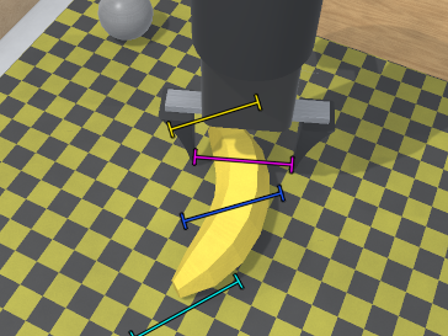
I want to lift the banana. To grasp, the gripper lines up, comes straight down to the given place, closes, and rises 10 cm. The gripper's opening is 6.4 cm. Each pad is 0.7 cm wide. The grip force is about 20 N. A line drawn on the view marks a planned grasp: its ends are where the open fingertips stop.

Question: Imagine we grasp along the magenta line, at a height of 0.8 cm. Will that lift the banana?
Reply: Yes.
